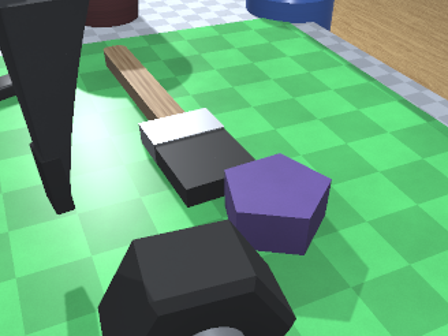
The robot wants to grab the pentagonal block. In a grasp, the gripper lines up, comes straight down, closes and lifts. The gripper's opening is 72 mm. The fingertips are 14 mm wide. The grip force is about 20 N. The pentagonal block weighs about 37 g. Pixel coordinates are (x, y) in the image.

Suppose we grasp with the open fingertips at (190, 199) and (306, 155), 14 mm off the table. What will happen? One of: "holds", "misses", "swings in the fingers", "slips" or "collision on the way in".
holds
